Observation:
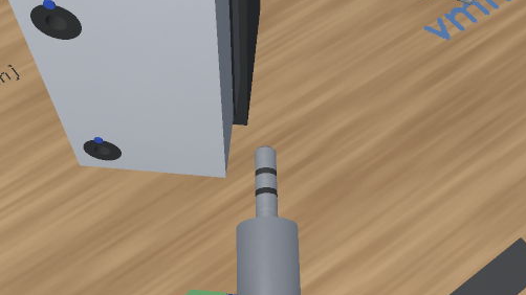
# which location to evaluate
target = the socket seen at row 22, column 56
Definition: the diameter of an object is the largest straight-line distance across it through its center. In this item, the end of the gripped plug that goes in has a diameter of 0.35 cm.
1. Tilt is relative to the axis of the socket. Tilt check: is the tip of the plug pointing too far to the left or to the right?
left
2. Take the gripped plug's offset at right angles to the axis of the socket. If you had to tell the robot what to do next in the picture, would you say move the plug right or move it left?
I'd say move it left.
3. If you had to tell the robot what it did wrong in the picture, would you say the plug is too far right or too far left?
I'd say it's too far right.
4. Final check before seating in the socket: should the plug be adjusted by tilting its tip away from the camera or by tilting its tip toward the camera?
It should be adjusted by tilting its tip 3° away from the camera.
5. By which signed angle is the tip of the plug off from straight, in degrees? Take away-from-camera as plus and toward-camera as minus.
-3°
